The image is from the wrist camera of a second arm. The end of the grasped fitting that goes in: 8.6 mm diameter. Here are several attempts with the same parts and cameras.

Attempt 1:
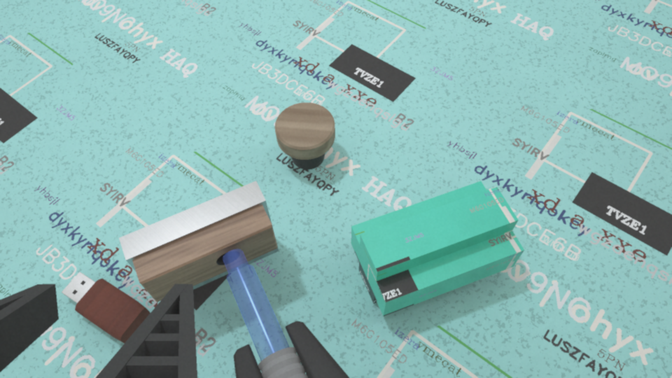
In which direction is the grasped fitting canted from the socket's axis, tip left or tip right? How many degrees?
0 degrees

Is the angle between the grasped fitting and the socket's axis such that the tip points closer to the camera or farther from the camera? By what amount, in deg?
0 degrees

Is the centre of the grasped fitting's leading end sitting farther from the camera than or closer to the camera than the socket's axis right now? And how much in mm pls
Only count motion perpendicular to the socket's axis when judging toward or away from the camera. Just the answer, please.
4.5 mm closer

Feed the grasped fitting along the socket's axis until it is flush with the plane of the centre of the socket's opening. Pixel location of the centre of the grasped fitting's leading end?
x=231, y=251

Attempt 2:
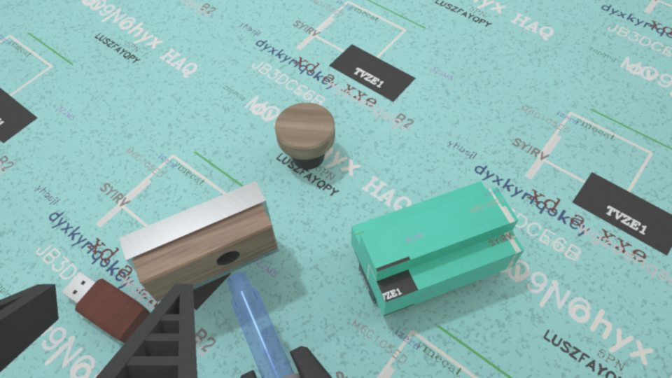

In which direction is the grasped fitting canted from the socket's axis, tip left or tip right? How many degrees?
0 degrees

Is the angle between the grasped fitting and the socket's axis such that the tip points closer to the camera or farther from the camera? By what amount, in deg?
0 degrees

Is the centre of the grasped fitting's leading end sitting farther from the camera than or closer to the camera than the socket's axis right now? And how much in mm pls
0.0 mm

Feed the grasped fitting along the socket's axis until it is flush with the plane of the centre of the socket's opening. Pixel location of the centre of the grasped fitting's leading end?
x=228, y=258

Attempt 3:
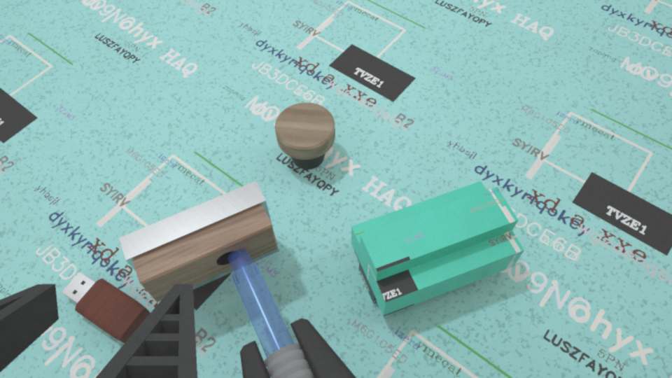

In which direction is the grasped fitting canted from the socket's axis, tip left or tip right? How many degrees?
1 degree left

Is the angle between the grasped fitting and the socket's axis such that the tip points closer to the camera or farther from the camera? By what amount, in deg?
0 degrees

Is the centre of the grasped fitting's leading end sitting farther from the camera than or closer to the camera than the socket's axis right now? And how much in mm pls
0.1 mm closer

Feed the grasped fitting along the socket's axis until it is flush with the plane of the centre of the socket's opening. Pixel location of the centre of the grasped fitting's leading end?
x=237, y=254

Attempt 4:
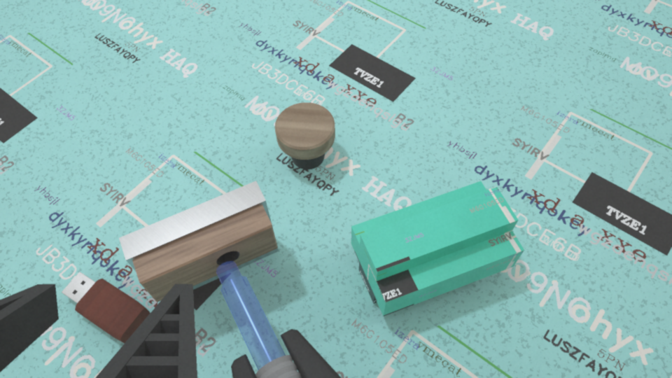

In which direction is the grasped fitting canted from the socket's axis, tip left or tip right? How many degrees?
3 degrees left

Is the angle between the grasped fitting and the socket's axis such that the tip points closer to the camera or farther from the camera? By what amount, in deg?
0 degrees

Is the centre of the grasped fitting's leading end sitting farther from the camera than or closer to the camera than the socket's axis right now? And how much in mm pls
1.8 mm farther

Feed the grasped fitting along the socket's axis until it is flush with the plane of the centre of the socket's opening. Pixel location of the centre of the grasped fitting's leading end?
x=223, y=262

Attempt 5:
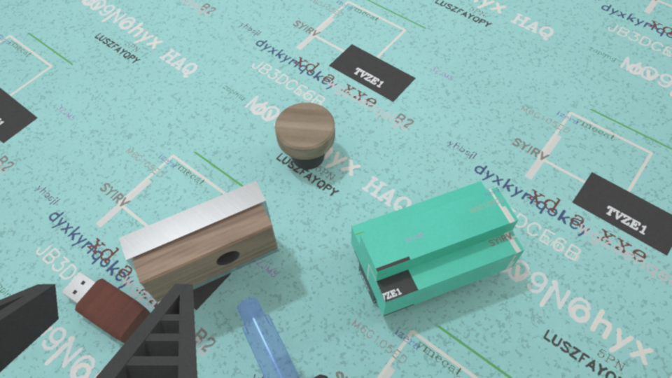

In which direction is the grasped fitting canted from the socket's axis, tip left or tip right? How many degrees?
2 degrees left

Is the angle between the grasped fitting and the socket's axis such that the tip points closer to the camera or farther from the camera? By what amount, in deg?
0 degrees

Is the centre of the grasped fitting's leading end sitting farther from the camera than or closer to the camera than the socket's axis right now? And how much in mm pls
2.9 mm closer

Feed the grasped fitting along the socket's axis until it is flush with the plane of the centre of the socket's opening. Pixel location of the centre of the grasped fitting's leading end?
x=226, y=255

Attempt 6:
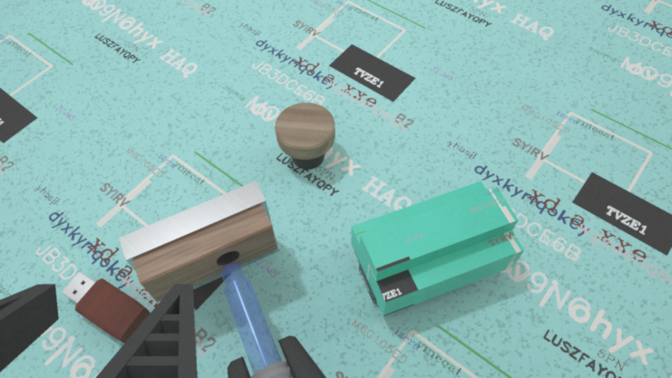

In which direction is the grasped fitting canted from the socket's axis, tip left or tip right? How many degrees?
2 degrees right

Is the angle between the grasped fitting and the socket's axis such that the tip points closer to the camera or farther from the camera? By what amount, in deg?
1 degree closer

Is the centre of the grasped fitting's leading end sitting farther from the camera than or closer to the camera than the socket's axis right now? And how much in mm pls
4.1 mm farther

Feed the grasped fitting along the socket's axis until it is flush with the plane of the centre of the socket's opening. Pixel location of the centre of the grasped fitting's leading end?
x=228, y=263

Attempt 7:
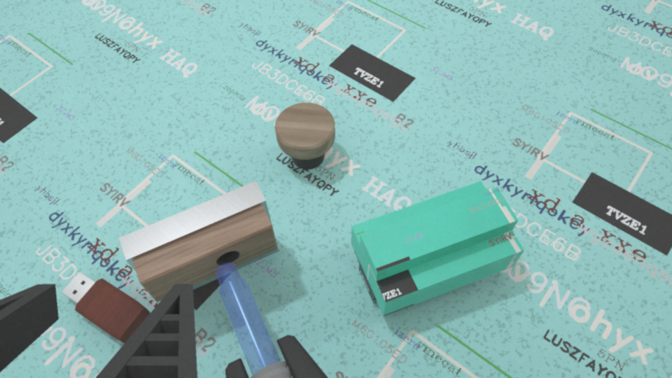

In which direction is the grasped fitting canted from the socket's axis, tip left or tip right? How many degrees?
0 degrees

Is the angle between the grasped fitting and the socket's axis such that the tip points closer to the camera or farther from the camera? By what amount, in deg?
0 degrees

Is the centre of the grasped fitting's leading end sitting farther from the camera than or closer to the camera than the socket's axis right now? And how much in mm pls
0.1 mm farther

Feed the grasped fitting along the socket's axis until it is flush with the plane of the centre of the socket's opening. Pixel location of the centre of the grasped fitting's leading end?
x=222, y=260

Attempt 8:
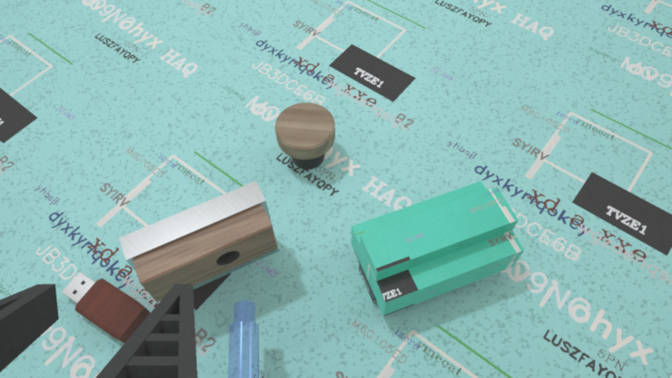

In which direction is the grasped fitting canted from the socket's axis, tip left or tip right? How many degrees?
22 degrees right

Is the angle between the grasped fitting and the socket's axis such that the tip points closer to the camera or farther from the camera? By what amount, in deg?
1 degree closer

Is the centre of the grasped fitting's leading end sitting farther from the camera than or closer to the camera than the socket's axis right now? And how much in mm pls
2.8 mm farther

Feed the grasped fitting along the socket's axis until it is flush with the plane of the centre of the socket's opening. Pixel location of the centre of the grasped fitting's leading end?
x=226, y=262
